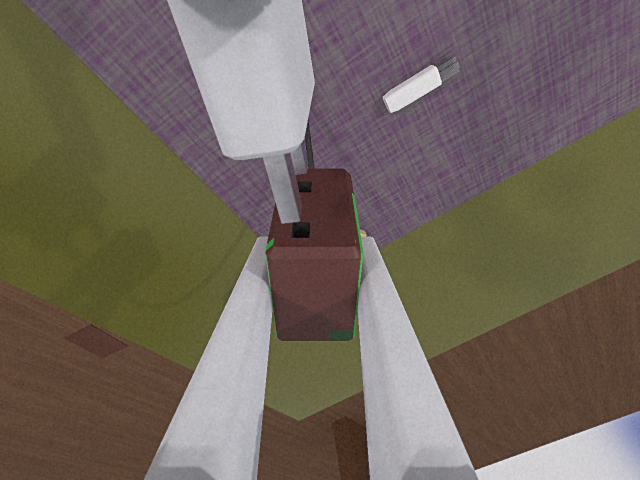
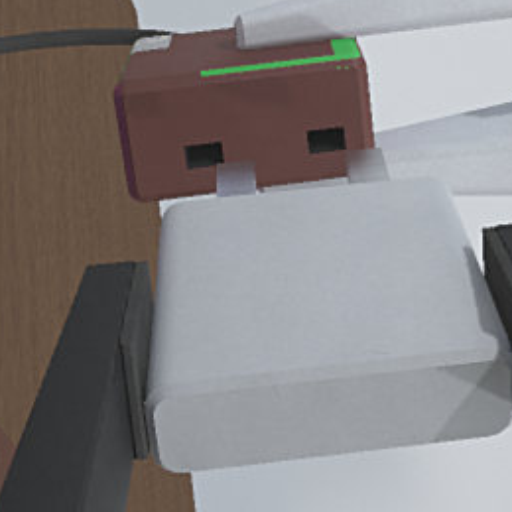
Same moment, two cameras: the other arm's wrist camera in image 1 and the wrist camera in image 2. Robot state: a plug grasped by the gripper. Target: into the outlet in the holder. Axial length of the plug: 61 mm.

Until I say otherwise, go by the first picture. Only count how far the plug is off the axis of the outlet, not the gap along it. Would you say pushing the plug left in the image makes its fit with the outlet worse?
Yes
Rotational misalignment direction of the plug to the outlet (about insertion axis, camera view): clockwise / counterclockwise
clockwise
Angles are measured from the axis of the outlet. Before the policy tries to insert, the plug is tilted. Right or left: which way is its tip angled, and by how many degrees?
Right, 9.2 degrees
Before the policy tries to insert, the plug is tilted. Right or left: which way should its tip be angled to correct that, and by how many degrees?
Left, 9.2 degrees
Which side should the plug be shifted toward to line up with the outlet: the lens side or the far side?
the far side
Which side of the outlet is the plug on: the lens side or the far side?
the lens side
